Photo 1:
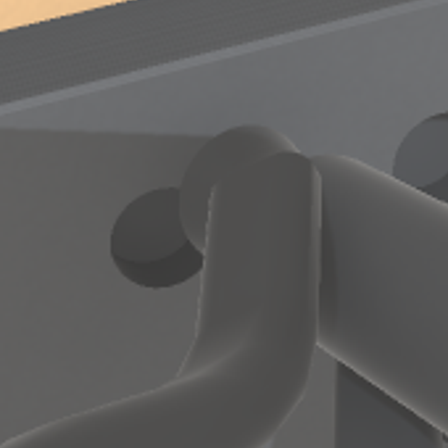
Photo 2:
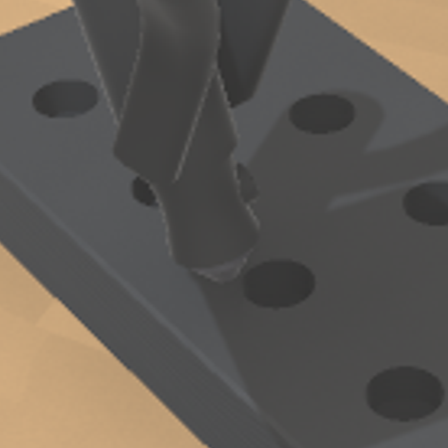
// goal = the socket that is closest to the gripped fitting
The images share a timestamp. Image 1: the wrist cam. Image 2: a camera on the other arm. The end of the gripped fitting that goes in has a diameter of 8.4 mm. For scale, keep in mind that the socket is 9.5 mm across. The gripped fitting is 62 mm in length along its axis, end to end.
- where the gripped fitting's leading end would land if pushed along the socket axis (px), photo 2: (226, 276)
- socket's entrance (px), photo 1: (164, 238)
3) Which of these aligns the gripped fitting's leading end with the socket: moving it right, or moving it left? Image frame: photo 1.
left
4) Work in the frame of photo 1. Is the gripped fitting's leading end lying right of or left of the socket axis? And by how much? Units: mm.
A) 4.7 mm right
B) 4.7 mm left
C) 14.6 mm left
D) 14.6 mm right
A
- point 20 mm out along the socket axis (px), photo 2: (265, 148)
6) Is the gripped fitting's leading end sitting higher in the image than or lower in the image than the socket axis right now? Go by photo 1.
higher
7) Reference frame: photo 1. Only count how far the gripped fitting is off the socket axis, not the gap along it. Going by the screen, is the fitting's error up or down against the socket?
The error is up on the screen.
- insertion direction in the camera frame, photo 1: [-0.32, -0.46, 0.83]
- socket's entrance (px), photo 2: (278, 283)
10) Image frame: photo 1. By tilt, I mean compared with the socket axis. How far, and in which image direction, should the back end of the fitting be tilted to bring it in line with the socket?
9° to the left
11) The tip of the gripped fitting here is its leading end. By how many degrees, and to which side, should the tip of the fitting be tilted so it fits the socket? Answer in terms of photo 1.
9° to the right
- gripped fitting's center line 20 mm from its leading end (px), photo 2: (179, 134)
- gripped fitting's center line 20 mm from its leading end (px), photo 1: (332, 247)
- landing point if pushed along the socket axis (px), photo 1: (215, 177)
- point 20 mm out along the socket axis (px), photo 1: (235, 350)
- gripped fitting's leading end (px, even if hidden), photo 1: (217, 179)
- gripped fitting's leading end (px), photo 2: (225, 274)
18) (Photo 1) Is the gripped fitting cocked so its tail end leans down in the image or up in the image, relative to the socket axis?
up
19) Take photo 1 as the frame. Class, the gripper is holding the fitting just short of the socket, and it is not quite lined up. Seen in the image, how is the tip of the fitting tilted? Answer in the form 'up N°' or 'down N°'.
down 7°
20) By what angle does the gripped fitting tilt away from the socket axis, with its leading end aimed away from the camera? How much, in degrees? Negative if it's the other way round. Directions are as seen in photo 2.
-5
